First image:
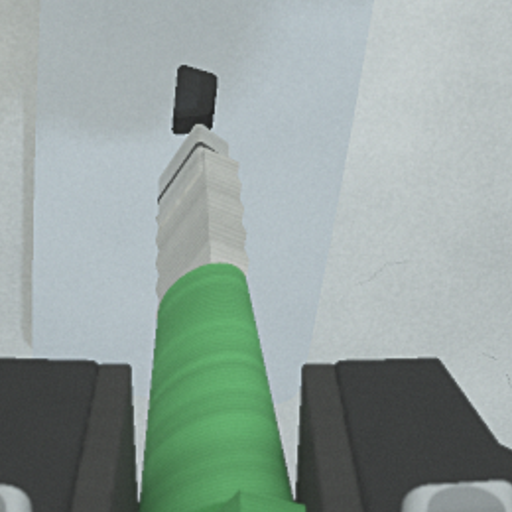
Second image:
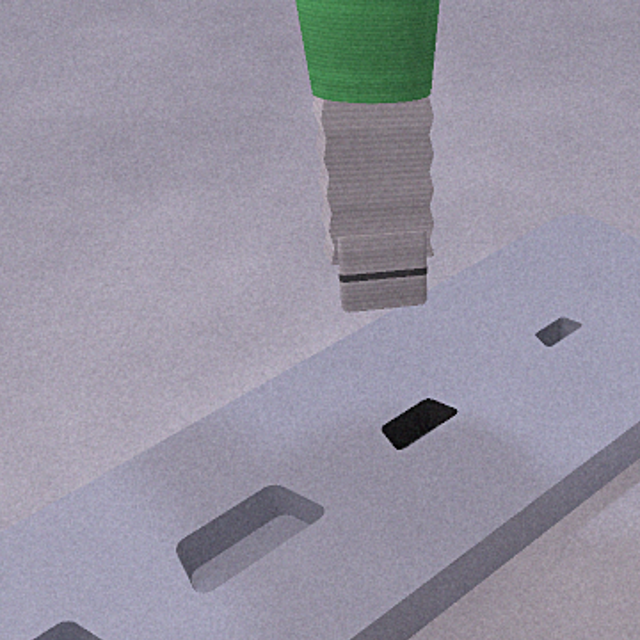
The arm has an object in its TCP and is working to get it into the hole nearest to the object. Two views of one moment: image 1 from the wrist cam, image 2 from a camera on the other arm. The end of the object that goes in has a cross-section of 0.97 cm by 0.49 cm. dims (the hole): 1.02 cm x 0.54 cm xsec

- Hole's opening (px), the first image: [194, 101]
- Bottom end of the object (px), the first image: [195, 158]
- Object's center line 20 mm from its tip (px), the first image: [201, 287]
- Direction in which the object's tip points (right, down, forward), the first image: [-0.04, -0.60, 0.80]
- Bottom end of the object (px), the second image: [380, 299]
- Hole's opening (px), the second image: [417, 421]
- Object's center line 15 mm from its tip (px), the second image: [375, 165]
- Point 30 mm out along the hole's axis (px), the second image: [378, 212]
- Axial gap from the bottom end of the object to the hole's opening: 1.99 cm
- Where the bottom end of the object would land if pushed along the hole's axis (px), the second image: [406, 429]
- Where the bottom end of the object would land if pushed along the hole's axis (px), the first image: [195, 89]
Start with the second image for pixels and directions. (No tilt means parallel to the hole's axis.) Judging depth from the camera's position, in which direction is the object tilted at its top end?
Away from the camera's position
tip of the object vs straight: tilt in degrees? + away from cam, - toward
-9°
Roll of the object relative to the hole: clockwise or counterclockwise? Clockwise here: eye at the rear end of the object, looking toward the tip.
Clockwise
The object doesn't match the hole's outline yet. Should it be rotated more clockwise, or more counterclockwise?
It should be rotated more counterclockwise.
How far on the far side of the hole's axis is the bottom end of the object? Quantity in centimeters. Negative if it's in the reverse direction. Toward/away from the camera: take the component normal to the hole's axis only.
-0.10
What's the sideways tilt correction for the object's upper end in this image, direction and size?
Left, 8°
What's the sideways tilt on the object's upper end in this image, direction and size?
Right, 8°
